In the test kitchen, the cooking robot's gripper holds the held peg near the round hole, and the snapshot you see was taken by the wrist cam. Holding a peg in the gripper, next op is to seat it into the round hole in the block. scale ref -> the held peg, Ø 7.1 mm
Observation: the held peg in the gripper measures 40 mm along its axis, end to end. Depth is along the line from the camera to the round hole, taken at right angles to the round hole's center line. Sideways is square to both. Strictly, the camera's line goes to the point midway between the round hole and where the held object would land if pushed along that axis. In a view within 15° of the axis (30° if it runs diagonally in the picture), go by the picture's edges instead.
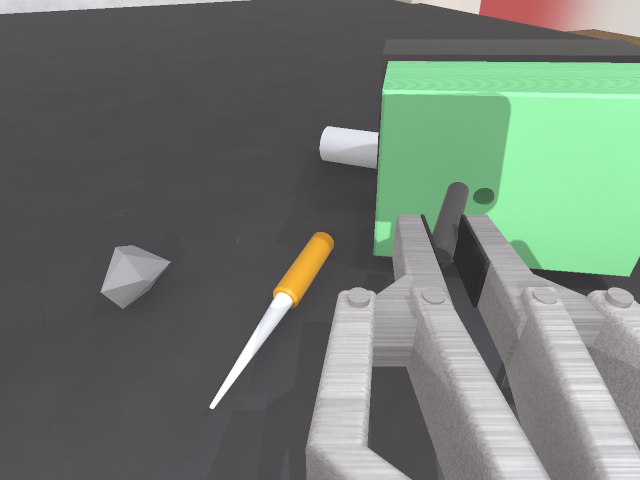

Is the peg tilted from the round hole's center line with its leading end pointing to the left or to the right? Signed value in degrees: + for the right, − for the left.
11
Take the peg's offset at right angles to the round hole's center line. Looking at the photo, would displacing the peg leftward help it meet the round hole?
No
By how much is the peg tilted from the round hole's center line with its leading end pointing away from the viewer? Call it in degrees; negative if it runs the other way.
5
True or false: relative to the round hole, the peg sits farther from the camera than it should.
False
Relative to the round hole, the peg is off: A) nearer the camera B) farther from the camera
A
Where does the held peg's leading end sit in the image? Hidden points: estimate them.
[458, 190]
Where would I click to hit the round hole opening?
[483, 197]
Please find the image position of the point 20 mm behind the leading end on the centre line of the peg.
[449, 220]
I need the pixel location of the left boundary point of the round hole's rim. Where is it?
[473, 199]
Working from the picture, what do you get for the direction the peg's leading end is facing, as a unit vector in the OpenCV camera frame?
[0.38, -0.53, 0.76]
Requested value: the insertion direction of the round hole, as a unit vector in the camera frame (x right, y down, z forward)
[0.18, -0.56, 0.81]
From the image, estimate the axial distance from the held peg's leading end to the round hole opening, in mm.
8.5
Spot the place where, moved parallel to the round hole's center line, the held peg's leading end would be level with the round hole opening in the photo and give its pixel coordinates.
[455, 179]
